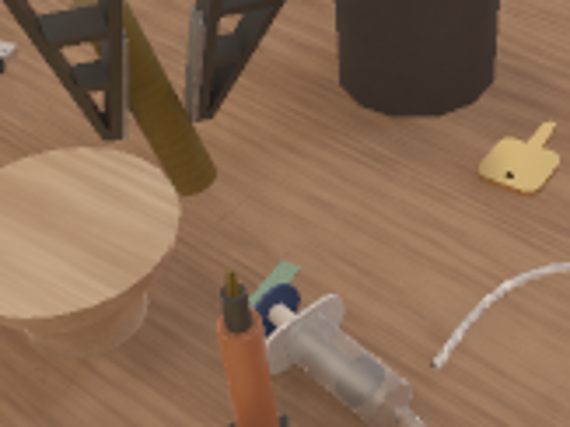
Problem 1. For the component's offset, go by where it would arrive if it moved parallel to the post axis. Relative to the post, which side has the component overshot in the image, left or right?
Left

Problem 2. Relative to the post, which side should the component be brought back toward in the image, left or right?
Right

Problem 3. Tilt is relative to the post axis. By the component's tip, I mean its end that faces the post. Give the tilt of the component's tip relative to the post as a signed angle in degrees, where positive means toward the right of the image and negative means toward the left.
+15°

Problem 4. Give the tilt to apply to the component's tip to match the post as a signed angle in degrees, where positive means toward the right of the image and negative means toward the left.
-15°

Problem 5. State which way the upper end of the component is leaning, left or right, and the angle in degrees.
Left, 15 degrees

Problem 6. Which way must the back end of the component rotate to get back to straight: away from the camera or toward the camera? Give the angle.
Toward the camera, 4°

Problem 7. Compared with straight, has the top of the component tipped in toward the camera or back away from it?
It has tipped 4 degrees back away from the camera.

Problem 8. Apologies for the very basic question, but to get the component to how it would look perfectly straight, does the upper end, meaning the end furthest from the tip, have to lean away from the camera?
No
